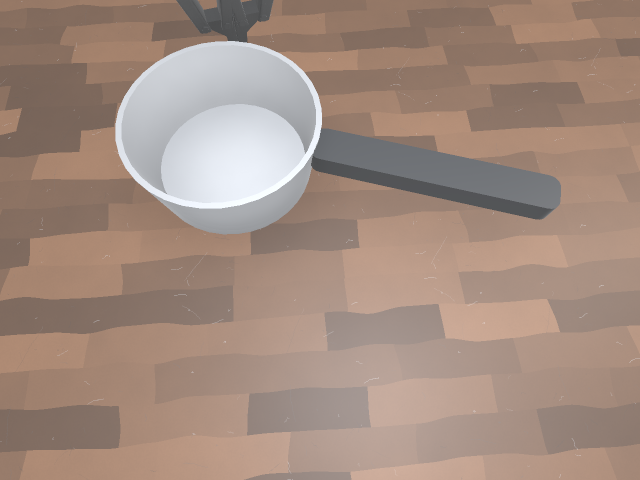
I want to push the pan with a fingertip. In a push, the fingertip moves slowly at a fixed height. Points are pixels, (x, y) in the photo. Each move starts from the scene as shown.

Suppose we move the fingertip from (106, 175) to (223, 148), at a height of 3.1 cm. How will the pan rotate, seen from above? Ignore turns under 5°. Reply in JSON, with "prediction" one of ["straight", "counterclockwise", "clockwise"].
{"prediction": "straight"}

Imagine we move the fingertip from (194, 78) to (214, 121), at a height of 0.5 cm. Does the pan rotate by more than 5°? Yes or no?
No
